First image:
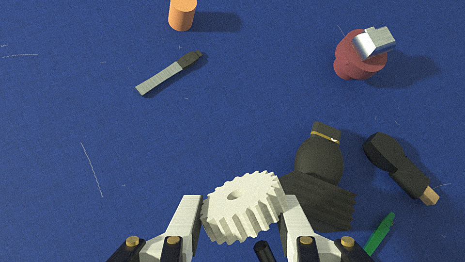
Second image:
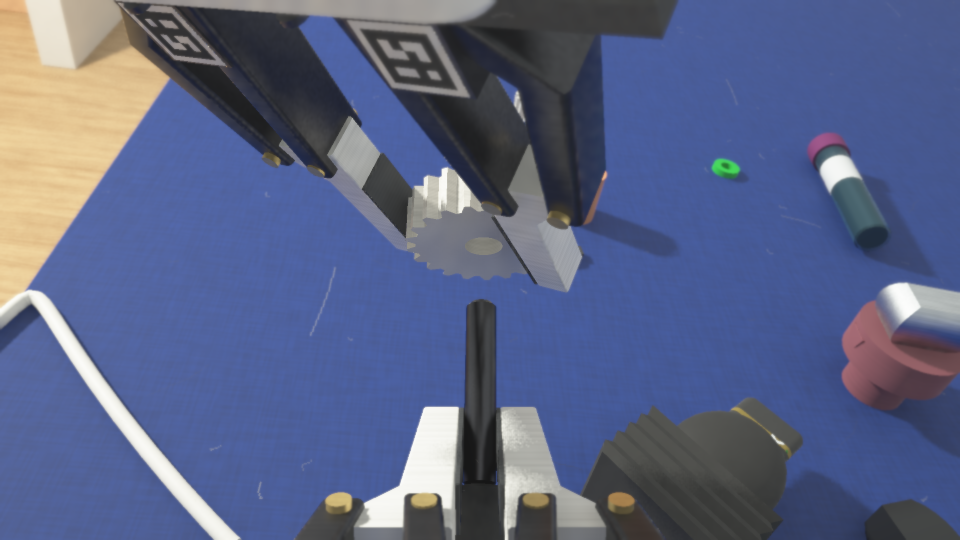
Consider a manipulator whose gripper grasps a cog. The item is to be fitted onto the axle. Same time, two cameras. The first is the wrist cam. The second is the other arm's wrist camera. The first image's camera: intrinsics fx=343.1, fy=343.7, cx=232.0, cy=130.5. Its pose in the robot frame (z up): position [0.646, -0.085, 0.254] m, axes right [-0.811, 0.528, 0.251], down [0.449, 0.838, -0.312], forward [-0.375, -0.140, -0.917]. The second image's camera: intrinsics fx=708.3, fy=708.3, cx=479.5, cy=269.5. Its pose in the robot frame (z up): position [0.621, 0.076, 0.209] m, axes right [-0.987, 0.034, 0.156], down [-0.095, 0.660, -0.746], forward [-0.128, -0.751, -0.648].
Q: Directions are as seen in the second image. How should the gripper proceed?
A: It's lined up and straight, so slide it straight on.
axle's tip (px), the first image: [259, 243]
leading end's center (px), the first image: [247, 215]
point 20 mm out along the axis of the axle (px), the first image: [243, 209]
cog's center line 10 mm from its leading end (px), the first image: [238, 198]
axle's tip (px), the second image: [481, 303]
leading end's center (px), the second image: [483, 246]
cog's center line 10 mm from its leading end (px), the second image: [483, 214]
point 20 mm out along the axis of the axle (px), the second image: [482, 235]
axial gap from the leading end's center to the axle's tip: 17 mm
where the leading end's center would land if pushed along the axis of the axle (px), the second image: [483, 302]
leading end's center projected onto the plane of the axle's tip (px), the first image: [260, 243]

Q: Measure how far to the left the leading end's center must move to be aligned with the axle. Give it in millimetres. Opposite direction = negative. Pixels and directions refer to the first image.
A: 0
